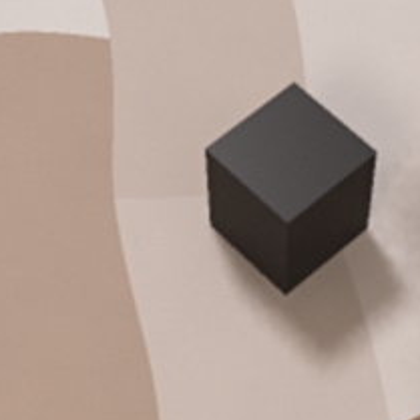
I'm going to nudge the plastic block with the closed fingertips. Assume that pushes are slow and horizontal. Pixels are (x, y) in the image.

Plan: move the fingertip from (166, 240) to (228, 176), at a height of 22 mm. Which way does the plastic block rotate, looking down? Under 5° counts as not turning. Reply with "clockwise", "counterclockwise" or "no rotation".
clockwise
